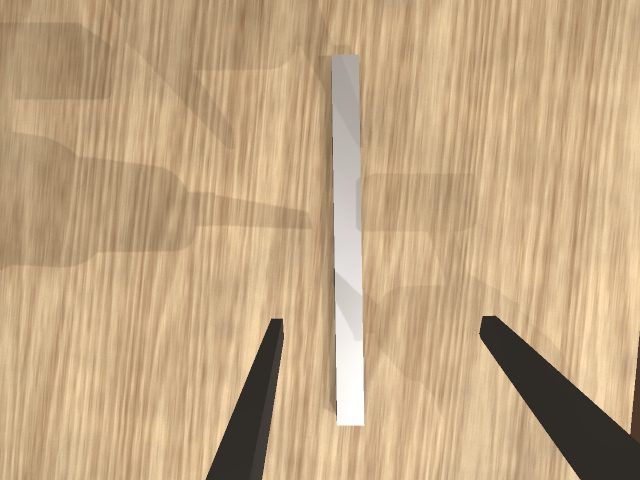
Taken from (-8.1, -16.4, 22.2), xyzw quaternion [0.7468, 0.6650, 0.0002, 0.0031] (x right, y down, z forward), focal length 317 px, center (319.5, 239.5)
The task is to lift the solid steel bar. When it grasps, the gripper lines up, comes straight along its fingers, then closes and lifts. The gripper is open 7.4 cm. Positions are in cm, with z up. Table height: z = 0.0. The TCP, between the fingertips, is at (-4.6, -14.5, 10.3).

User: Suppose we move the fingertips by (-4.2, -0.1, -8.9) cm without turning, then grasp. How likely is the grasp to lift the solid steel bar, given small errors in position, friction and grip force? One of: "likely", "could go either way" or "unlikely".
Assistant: could go either way

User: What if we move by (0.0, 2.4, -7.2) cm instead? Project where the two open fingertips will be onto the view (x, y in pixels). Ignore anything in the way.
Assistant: (337, 289) and (460, 287)

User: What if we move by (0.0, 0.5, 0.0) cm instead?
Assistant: (296, 325) and (493, 323)

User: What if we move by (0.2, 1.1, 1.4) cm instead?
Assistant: (312, 341) and (536, 338)

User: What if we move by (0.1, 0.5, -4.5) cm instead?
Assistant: (303, 303) and (447, 301)

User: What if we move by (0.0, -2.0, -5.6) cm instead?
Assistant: (258, 303) and (392, 301)

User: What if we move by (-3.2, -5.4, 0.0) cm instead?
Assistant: (130, 258) and (326, 255)

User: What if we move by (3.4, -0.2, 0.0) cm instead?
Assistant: (287, 418) and (484, 416)
